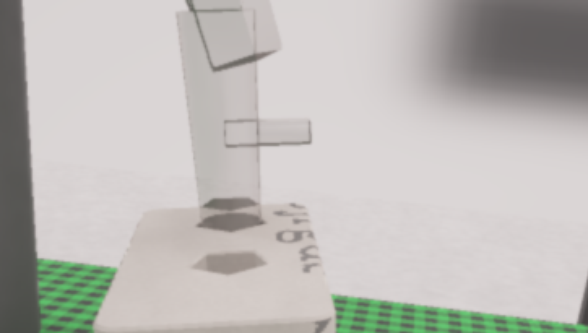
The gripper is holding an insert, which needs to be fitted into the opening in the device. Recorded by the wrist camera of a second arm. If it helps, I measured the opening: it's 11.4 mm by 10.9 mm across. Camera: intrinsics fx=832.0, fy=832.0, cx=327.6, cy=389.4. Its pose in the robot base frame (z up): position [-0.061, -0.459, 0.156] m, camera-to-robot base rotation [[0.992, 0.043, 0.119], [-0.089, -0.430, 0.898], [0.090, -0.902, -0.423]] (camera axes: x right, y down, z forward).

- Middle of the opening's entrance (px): (229, 261)
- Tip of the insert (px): (244, 60)
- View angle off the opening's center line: 72.9 degrees
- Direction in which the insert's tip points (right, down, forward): [0.26, 0.84, 0.47]
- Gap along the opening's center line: 27.0 mm
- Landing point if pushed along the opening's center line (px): (257, 266)
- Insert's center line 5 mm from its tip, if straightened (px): (241, 17)
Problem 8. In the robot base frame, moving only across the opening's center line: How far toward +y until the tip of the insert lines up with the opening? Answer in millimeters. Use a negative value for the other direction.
3.0
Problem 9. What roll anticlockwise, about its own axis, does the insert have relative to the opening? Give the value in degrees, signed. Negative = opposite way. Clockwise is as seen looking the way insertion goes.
18.7
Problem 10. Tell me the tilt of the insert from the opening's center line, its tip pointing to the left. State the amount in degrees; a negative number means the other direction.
-14.0
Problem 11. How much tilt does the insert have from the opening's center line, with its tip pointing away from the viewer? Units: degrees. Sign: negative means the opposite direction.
1.4
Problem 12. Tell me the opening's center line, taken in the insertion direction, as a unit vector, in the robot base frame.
[0.11, 0.01, -0.99]
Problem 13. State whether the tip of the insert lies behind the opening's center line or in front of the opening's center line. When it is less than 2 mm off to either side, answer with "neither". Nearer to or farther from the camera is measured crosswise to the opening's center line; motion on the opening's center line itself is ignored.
In front
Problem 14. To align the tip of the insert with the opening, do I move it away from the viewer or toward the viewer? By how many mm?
Away, 3.0 mm
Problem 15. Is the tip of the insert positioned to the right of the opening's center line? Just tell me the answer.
Yes
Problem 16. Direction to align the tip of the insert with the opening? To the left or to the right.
Left
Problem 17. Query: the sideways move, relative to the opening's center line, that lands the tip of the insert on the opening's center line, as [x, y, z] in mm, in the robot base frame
[-3.9, 3.0, -0.4]
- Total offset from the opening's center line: 4.9 mm
